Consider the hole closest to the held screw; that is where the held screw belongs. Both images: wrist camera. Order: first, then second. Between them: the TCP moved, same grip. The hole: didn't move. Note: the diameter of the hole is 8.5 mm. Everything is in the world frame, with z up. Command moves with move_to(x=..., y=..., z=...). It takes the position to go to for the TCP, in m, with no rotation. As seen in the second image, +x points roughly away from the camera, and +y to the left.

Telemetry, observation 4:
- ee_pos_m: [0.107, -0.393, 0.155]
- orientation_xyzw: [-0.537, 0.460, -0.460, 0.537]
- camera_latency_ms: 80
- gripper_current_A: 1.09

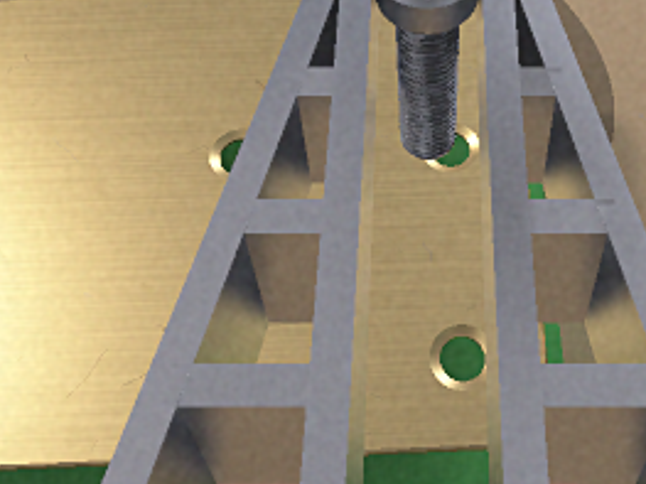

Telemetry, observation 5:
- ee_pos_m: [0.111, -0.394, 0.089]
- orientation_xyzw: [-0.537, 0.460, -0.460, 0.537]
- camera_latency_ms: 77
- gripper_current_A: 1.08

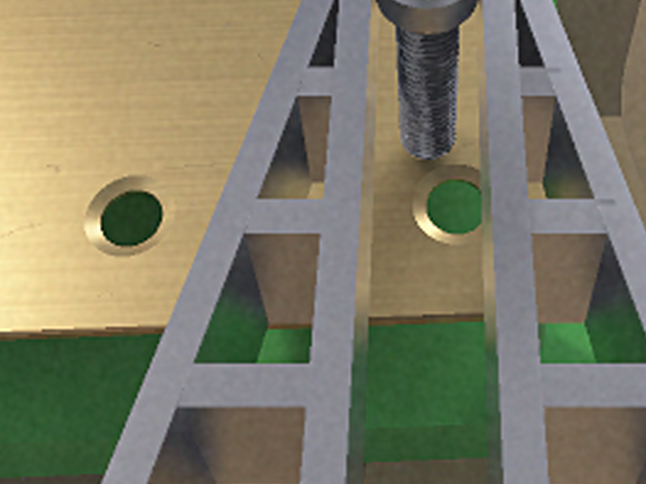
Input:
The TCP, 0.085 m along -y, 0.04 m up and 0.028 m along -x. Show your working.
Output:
Now at [0.111, -0.394, 0.089]
Move by [-0.028, -0.085, 0.040]
x: 0.111 - 0.028 = 0.083
y: -0.394 - 0.085 = -0.479
z: 0.089 + 0.040 = 0.129
=> move_to(x=0.083, y=-0.479, z=0.129)

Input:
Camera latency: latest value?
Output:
77 ms
